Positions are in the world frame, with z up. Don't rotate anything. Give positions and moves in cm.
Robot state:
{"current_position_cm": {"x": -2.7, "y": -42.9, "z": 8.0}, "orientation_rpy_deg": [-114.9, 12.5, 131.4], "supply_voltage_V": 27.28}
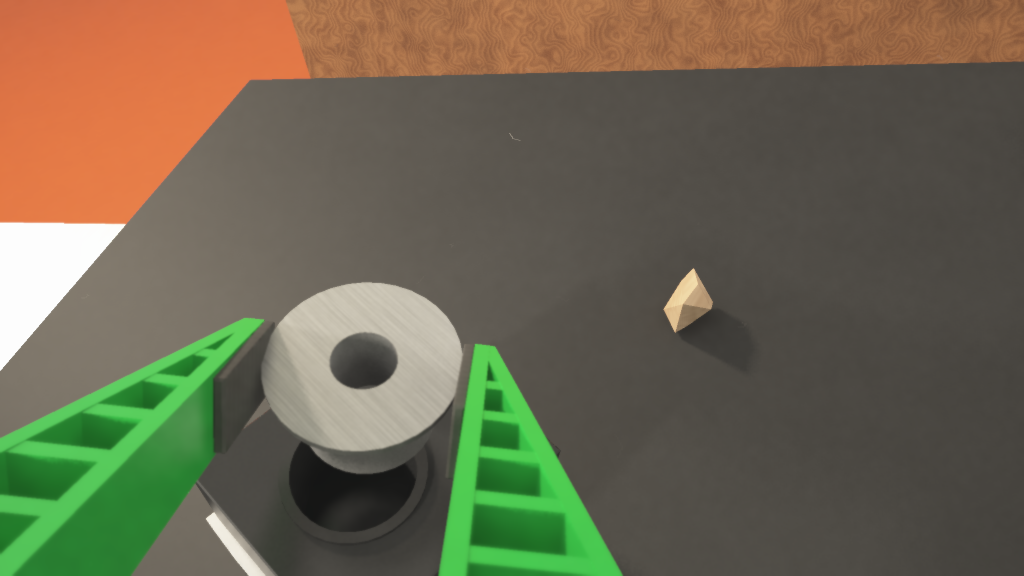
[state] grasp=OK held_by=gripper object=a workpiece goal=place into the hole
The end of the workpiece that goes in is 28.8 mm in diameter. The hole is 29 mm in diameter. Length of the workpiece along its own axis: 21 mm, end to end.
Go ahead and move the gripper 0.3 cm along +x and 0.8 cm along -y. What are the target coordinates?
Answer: {"x": -2.4, "y": -43.7, "z": 8.0}
